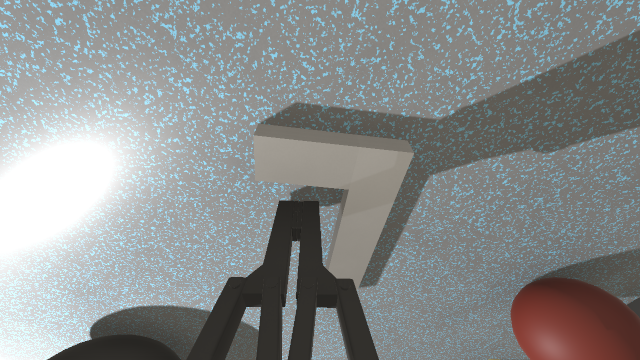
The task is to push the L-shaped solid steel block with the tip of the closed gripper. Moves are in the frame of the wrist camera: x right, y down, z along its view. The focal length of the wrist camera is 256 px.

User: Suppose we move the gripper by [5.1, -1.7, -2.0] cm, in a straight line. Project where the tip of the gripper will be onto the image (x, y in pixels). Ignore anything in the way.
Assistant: [395, 179]

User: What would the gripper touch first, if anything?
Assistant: The L-shaped solid steel block
